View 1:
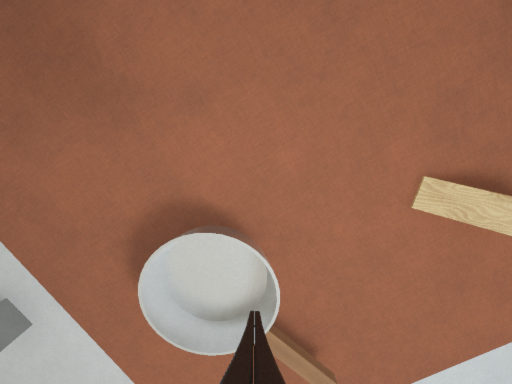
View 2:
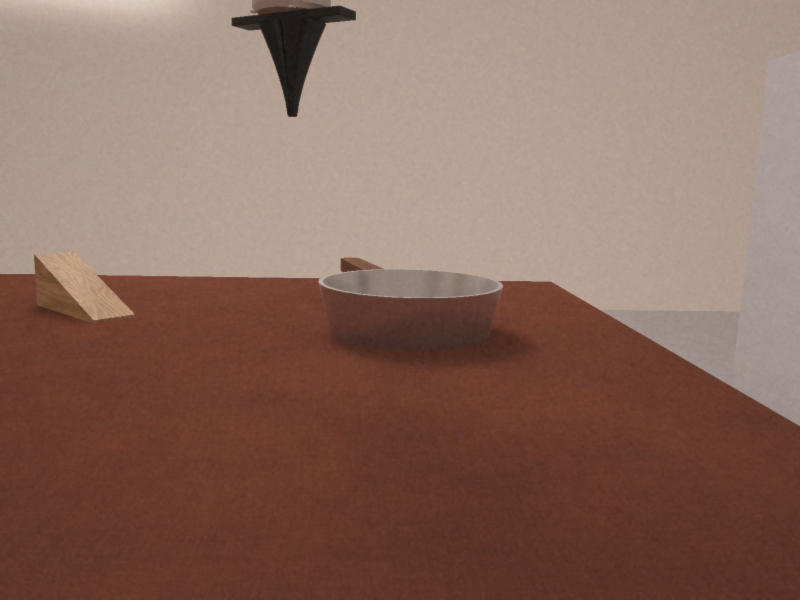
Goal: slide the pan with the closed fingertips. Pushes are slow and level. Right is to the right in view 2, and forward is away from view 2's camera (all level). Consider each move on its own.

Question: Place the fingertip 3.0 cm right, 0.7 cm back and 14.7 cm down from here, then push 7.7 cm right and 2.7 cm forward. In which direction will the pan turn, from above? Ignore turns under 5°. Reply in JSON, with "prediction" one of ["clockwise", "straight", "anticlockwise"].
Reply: {"prediction": "anticlockwise"}

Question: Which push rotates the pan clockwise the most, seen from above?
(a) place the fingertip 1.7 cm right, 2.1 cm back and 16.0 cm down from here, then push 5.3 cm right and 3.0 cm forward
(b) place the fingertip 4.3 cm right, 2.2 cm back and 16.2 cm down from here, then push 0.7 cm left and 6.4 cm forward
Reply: (b)

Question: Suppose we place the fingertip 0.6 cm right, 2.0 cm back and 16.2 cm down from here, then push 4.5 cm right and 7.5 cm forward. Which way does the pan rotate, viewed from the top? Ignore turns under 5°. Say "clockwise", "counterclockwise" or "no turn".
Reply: clockwise

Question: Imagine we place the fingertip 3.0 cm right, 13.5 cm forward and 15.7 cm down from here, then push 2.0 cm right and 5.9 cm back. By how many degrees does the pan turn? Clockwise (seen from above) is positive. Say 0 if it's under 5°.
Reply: -19

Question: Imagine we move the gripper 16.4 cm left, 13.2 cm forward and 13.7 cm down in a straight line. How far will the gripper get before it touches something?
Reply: All the way

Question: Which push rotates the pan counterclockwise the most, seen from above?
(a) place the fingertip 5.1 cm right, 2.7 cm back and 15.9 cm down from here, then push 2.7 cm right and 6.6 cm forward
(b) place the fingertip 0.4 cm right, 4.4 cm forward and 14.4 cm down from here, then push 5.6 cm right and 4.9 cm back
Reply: (b)

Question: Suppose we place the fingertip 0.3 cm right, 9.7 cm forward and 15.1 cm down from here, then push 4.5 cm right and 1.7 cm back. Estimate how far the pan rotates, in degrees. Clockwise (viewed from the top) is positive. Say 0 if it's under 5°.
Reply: 0

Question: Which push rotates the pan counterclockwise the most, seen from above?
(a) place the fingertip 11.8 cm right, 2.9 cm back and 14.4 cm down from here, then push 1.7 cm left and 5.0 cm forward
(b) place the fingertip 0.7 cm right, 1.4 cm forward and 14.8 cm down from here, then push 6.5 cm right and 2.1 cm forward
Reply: (b)

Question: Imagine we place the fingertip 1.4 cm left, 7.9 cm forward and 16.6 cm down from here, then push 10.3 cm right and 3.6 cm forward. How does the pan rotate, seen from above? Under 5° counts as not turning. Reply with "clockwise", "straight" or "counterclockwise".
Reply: clockwise
